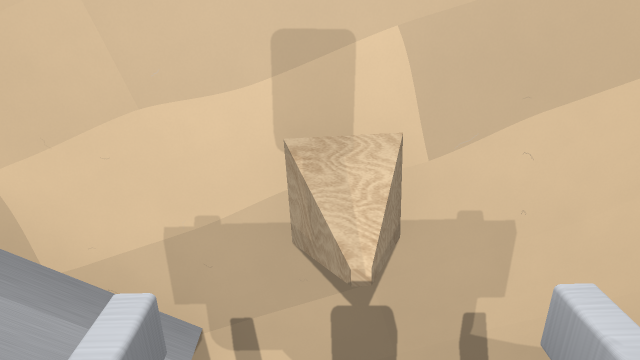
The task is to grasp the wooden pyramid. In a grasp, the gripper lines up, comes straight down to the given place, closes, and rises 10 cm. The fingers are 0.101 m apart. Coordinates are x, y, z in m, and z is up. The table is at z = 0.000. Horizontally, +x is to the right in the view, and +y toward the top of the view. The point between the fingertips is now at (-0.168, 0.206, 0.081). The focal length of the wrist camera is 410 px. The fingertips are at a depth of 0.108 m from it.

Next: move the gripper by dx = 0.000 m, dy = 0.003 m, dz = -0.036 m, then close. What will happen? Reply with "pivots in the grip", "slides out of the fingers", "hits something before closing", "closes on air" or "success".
success
